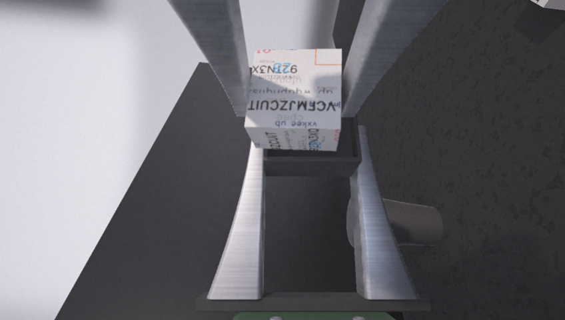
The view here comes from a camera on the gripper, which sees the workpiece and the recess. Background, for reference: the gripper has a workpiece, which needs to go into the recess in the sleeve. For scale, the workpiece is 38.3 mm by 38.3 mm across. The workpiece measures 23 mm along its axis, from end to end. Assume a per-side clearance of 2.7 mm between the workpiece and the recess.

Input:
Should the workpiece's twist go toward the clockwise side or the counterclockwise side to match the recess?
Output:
counterclockwise

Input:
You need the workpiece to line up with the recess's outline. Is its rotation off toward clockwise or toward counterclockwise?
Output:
It's off toward clockwise.

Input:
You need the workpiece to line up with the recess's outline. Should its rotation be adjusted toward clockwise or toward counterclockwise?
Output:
It should be adjusted toward counterclockwise.

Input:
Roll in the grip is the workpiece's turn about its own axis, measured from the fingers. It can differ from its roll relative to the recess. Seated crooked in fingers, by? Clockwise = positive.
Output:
+5°

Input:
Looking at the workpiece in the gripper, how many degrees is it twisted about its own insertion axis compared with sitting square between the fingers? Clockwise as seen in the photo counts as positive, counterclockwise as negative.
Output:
5°

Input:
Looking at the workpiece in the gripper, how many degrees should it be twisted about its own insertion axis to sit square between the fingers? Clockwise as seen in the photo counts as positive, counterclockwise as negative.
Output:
-5°

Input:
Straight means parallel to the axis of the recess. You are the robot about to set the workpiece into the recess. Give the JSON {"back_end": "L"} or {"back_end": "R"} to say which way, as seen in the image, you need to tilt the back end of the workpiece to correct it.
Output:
{"back_end": "R"}

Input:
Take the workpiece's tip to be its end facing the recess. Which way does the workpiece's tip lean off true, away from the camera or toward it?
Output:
Away

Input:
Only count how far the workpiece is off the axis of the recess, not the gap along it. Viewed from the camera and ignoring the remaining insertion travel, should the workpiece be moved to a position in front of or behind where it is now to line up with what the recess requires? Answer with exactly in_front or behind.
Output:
behind

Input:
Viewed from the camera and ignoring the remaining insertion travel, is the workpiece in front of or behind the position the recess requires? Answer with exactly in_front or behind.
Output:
in_front

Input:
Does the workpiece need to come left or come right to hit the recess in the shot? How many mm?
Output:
Right, 7 mm

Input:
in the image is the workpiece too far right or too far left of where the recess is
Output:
too far left

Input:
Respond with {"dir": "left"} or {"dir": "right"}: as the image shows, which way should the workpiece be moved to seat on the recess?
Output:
{"dir": "right"}
